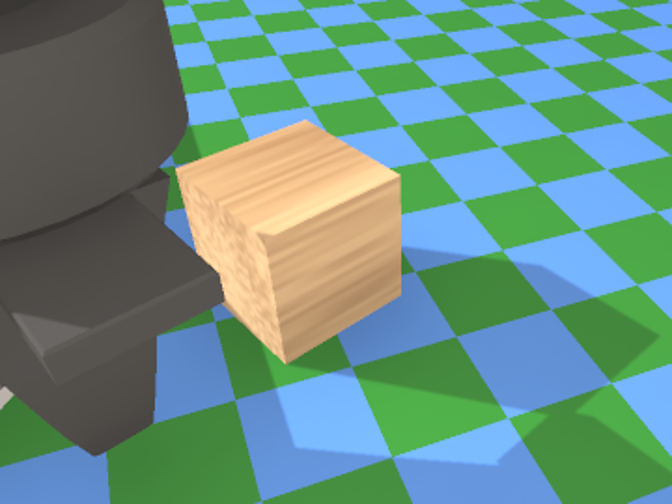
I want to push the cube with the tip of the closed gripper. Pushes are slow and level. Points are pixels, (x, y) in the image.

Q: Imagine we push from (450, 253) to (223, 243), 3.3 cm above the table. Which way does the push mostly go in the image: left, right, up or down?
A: left

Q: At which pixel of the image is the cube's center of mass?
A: (296, 236)

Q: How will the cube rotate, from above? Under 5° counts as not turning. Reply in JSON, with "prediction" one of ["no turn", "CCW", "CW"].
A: {"prediction": "CW"}
